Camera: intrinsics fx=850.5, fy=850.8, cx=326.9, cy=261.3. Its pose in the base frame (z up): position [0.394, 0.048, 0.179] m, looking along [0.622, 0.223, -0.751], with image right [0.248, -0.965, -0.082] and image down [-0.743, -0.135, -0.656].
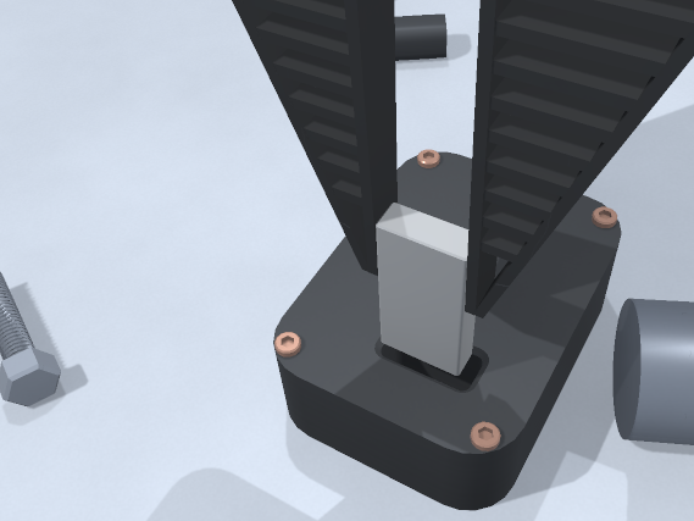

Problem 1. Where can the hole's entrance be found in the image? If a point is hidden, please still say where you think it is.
(431, 353)

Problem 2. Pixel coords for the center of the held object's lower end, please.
(426, 347)

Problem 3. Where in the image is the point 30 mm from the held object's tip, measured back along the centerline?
(428, 250)

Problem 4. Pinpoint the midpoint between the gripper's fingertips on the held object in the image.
(430, 278)

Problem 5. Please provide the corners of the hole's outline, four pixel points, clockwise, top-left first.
(398, 319), (486, 356), (466, 390), (377, 350)

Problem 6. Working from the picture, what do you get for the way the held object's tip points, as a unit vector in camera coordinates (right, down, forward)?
[0.07, 0.65, 0.75]

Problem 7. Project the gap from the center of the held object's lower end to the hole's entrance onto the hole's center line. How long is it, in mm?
1.8 mm

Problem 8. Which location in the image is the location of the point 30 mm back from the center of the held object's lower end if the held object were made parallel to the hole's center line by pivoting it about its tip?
(426, 250)

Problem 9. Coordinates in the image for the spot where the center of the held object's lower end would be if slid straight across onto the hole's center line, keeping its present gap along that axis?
(431, 348)

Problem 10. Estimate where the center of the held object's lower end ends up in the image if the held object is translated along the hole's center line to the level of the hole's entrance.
(425, 352)

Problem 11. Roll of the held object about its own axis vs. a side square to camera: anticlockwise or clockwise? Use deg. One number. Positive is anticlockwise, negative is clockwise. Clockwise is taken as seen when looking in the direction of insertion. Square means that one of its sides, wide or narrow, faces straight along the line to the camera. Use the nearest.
-26.2

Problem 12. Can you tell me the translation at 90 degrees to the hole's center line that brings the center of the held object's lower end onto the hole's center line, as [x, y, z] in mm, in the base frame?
[0.1, -1.1, 0.0]

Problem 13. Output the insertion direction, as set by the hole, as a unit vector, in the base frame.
[0.00, 0.00, -1.00]

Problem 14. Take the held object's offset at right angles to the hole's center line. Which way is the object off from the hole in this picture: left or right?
left

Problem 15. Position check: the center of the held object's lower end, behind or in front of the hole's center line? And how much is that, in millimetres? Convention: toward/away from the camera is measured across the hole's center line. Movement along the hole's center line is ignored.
behind, 0.1 mm

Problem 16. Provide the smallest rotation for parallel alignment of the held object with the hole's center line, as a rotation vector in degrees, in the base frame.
[0, 0, 0]

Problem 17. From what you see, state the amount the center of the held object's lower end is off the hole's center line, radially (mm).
1.1 mm
